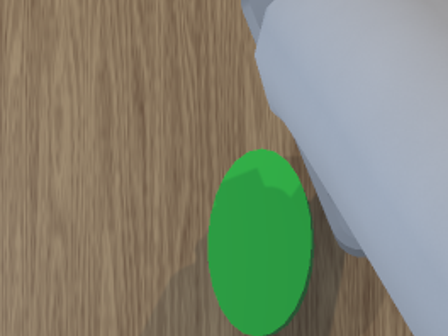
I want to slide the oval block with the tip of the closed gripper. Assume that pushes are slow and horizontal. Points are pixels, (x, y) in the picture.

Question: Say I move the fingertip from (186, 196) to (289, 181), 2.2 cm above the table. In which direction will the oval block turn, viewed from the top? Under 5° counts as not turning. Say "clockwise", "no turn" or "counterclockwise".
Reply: clockwise
